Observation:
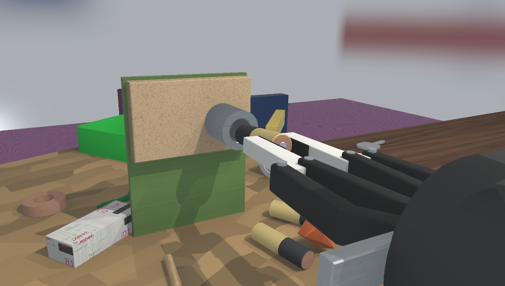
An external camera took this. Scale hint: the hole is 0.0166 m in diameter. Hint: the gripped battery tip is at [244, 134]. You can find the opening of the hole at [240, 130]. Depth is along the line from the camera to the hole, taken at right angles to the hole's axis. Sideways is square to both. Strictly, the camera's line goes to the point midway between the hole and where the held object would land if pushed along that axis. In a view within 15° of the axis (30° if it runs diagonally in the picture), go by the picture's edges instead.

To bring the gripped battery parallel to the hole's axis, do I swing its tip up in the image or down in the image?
Up
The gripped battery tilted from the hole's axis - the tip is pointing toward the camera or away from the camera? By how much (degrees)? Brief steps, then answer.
Tip at [244, 134]
50 mm back along its center line: [281, 146]
If it were straight, that would be at [285, 155]
The difference has a component of 6.5 px toward the camera
At about 1.36 px/mm, that's 6.5 / 1.36 = 4.8 mm
Its rear end leans asin(4.8 / 50) = 6° that way, so its tip points away from the camera
So: Away, 6 deg
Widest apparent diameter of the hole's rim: 24 px
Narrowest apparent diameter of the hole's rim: 20 px
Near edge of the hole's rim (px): [231, 126]
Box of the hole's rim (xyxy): [230, 119, 251, 142]
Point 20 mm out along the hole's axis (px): [255, 137]
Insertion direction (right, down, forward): [-0.49, -0.26, 0.83]
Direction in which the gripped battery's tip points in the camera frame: [-0.45, -0.15, 0.88]
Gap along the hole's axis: 4.9 mm
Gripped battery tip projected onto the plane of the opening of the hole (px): [240, 132]
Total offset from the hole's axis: 1.6 mm
